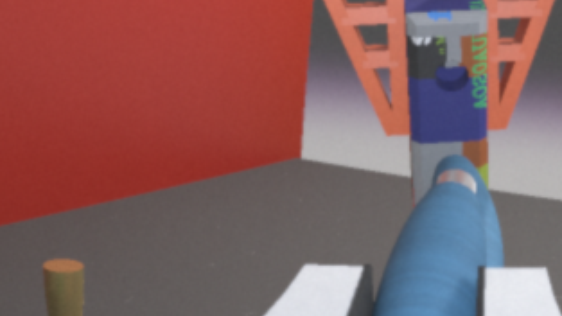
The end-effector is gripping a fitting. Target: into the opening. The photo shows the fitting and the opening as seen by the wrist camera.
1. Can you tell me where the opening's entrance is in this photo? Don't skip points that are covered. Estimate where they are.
(452, 76)
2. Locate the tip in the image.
(456, 185)
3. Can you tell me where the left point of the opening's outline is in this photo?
(435, 80)
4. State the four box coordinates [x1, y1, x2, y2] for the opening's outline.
[435, 61, 468, 92]
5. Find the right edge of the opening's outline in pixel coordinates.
(468, 73)
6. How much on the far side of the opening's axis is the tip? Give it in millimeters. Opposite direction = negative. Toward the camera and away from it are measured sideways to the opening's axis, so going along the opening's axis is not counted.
-4.2
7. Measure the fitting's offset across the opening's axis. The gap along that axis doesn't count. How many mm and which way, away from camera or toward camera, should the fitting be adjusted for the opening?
4.2 mm away from the camera.
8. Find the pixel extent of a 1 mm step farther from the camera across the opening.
4.9
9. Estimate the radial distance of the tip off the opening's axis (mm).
5.1 mm
